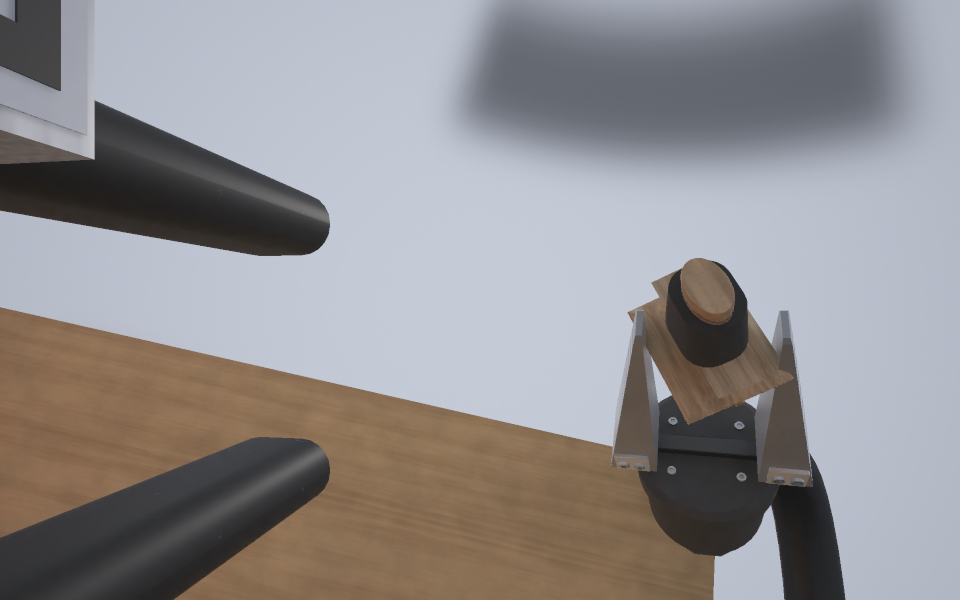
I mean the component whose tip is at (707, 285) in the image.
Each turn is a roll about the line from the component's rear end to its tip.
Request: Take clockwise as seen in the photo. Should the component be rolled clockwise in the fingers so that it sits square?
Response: Yes
